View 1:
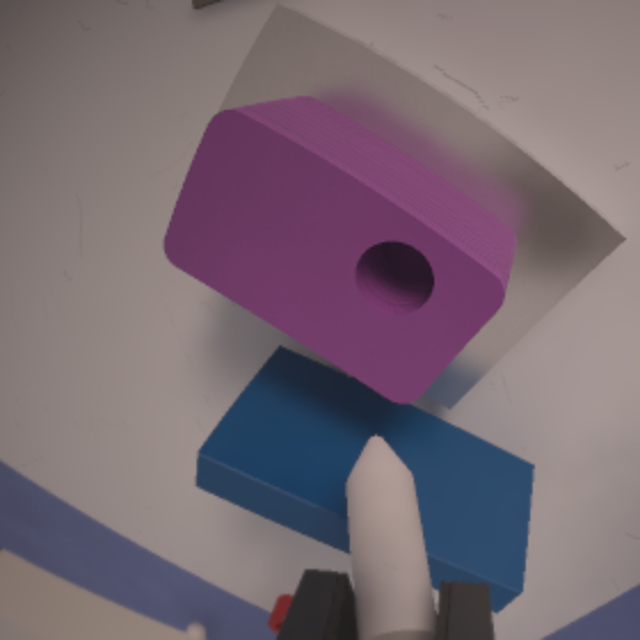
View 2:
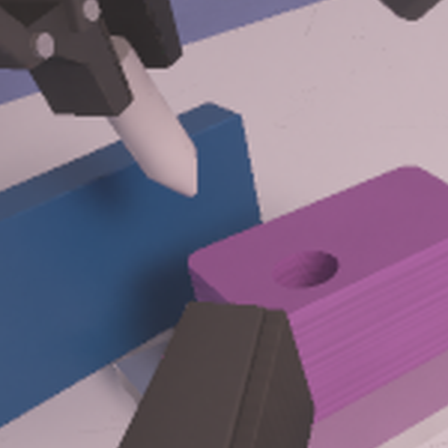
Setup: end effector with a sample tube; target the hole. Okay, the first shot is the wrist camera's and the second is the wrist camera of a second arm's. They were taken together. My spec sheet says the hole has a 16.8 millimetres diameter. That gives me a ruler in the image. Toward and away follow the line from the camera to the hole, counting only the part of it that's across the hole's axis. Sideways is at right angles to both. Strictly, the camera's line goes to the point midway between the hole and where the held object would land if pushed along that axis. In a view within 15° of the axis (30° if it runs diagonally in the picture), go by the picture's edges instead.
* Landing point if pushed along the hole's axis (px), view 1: (399, 388)
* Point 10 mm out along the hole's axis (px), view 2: (300, 236)
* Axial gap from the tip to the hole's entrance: 20 mm
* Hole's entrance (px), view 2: (305, 269)
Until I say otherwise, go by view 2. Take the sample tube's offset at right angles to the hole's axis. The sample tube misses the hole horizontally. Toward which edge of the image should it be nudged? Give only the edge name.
right
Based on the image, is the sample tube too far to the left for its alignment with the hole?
Yes
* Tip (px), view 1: (375, 441)
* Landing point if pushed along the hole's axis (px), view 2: (206, 257)
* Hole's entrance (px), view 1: (393, 278)
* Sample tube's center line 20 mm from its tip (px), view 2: (154, 136)
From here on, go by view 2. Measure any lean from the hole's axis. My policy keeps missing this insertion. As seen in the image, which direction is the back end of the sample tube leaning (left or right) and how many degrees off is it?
Left, 14.7 degrees
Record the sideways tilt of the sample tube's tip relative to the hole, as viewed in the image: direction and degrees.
Right, 14.7°
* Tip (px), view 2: (191, 191)
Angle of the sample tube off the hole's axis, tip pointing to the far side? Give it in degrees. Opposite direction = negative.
13.8
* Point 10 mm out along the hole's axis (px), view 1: (379, 298)
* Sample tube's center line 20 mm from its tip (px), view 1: (383, 518)
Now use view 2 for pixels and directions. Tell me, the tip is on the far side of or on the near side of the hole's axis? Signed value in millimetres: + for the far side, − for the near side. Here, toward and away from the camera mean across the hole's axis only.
15
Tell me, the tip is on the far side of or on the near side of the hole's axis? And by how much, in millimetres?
15 mm to the far side
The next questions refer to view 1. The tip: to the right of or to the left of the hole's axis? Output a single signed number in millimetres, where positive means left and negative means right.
-13
